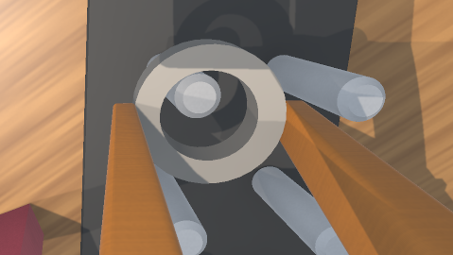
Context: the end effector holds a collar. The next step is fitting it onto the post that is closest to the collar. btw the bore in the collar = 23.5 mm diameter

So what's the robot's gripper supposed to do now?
Tilt the collar's tail end 5.2° right and 2.4° toward the top of the picture, pivoting on its leading end. Then guide it straight on.
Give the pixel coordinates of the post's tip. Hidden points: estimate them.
x=199, y=97
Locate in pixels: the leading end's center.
x=200, y=106
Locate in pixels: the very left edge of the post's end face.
x=183, y=97
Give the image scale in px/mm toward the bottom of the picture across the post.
3.6
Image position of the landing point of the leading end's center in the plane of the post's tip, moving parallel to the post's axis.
x=198, y=104
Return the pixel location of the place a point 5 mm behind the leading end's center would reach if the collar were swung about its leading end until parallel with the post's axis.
x=206, y=110
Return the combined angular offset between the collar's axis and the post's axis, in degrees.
5.7°
